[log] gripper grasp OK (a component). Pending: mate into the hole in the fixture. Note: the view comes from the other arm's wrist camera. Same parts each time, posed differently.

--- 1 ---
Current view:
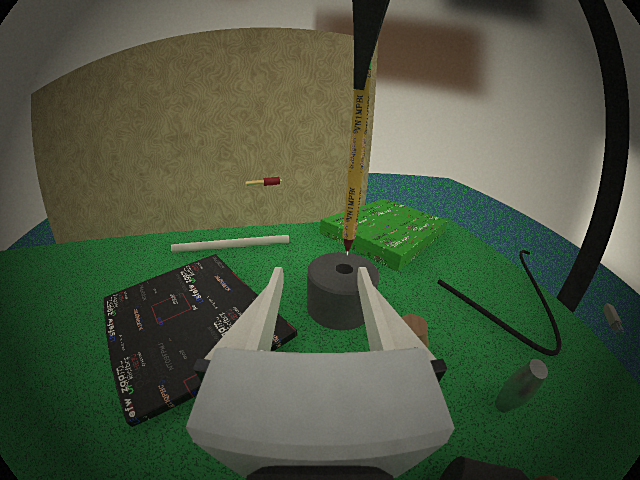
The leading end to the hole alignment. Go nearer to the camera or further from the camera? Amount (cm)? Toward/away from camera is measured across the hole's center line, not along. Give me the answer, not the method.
Further, 0.03 cm
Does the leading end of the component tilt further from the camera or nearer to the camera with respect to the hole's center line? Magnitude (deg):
0.0°
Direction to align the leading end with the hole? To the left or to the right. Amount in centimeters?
Left, 0.05 cm
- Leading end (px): (346, 255)
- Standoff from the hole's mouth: 1.08 cm

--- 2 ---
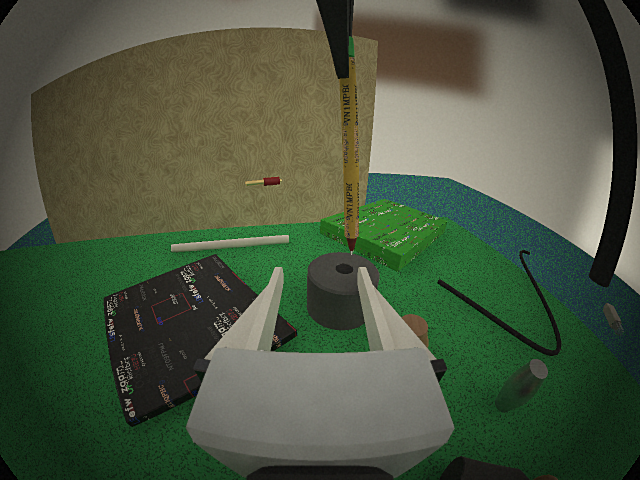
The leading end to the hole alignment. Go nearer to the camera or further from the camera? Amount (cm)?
Further, 0.66 cm
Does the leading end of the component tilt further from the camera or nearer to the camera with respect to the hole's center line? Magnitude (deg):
Further, 1.4°
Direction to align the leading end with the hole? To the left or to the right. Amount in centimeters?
Left, 0.35 cm
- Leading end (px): (351, 254)
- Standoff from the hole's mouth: 1.52 cm

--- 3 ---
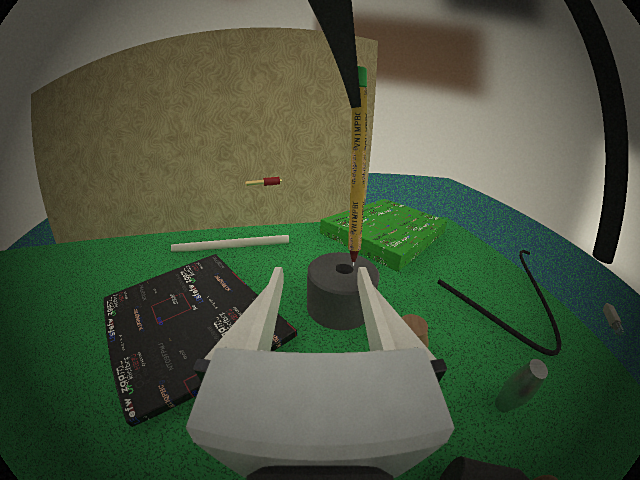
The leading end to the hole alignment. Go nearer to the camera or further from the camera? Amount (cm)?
Nearer, 0.29 cm
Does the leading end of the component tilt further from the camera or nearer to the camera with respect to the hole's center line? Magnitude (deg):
Nearer, 0.7°
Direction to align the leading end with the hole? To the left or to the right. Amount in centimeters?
Left, 0.57 cm
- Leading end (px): (353, 265)
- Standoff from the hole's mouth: 0.14 cm

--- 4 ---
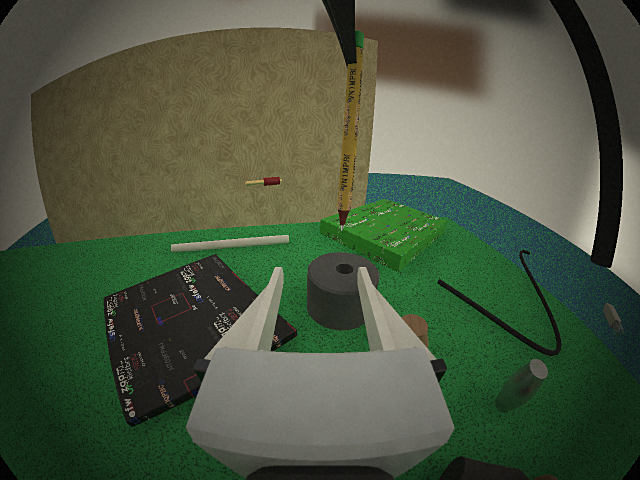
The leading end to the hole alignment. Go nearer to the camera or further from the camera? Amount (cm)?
Further, 0.09 cm
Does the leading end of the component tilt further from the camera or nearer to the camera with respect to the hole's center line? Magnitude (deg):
Nearer, 7.1°
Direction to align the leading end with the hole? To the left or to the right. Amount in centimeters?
Right, 0.43 cm
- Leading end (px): (341, 230)
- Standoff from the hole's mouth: 2.84 cm

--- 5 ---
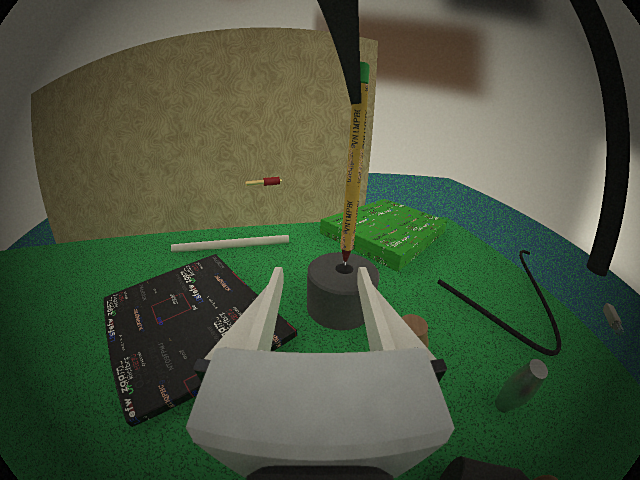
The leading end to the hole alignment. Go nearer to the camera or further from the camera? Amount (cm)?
0.00 cm
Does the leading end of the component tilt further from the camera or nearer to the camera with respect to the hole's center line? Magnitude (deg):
0.0°
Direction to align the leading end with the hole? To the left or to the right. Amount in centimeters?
0.00 cm
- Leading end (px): (344, 264)
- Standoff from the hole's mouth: 0.28 cm

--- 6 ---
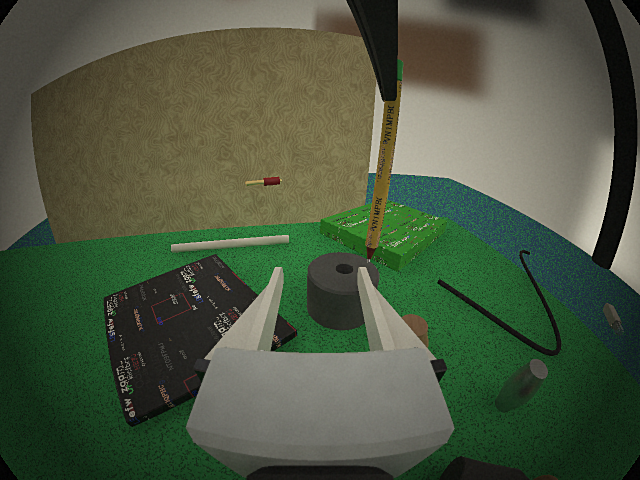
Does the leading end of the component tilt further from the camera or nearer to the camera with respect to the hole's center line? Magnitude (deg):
Further, 0.1°
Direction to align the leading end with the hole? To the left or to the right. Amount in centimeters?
Left, 1.53 cm
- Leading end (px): (368, 262)
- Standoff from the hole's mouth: 0.67 cm

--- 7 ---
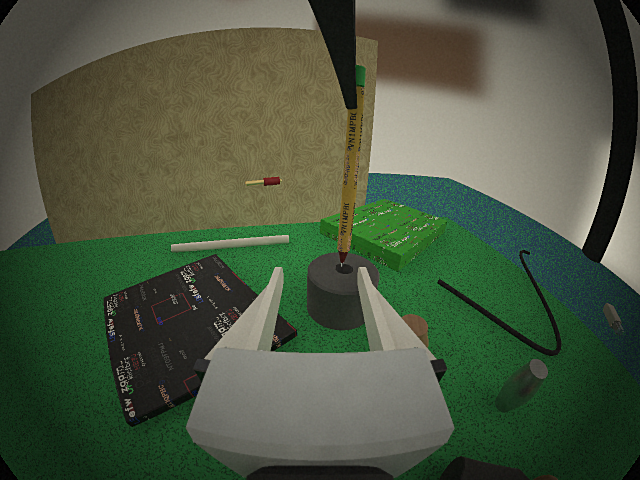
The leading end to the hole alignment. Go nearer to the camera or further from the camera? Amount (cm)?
Nearer, 0.11 cm
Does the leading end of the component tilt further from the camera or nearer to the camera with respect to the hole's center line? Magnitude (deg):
0.0°
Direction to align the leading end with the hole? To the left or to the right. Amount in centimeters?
Right, 0.19 cm
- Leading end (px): (341, 266)
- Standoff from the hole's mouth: 0.09 cm

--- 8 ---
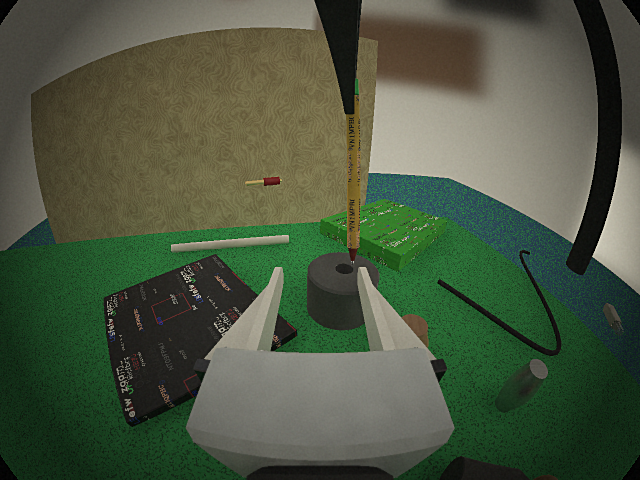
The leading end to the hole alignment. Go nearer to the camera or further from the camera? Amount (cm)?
Nearer, 0.54 cm
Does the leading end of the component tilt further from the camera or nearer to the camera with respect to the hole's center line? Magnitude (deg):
Nearer, 9.1°
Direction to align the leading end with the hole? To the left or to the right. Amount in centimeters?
Left, 0.52 cm
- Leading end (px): (352, 264)
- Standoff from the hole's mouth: 0.02 cm
